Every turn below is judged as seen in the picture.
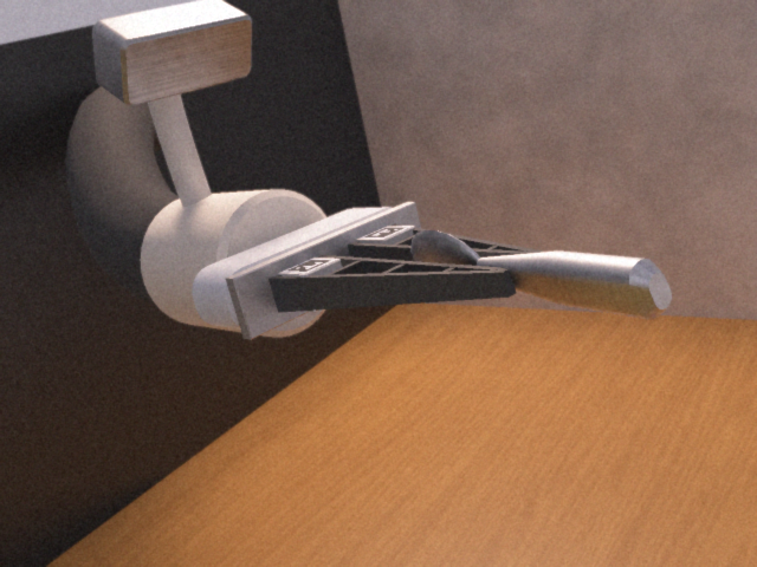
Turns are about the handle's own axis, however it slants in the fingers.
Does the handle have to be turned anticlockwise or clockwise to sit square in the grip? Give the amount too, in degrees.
clockwise, 15.1°
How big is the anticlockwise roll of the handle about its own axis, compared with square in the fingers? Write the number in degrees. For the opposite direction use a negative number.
15.1
